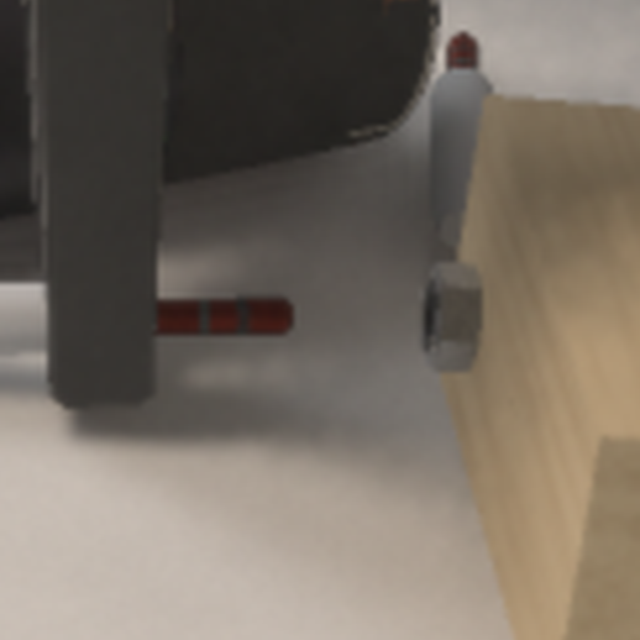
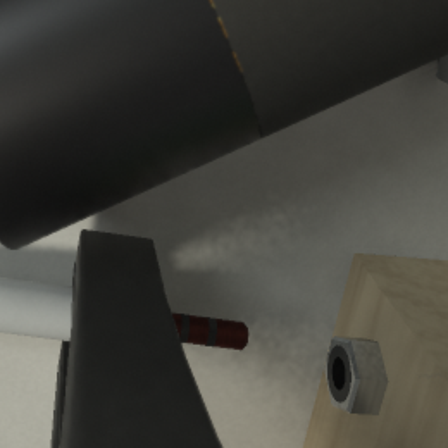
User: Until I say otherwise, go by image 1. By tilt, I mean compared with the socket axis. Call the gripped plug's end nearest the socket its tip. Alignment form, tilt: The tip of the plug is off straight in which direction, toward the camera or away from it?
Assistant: The tip is off straight by 3° toward the camera.
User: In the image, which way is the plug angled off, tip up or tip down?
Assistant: Tip up
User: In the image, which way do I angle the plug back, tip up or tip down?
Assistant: Tip down
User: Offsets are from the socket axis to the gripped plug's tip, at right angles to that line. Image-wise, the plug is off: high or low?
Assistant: Low
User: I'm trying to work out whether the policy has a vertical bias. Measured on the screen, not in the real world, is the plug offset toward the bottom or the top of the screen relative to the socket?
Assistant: Bottom
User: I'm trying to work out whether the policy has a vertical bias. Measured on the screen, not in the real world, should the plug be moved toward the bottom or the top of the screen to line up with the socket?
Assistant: Top
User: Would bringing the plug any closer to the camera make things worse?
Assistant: No
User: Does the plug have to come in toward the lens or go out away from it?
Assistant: in
